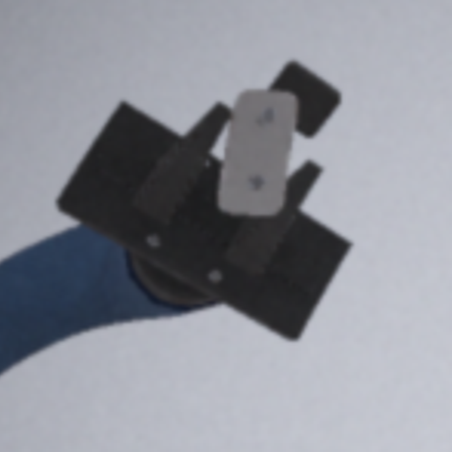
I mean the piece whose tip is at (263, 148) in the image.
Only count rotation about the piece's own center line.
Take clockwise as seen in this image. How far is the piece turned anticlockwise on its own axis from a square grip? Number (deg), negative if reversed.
27
